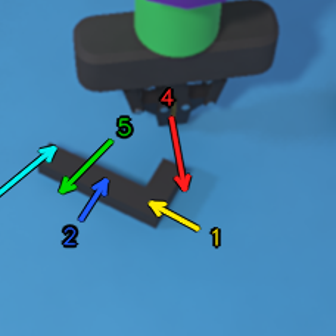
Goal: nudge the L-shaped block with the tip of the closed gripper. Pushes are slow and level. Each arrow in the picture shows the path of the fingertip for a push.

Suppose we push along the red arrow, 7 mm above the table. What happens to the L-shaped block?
It slides, and turns clockwise by about 30° (seen from above).

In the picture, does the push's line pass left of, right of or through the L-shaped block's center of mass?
Right of it

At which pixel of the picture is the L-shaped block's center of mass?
(116, 184)

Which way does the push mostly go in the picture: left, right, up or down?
down

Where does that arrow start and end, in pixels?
From (171, 118) to (184, 188)
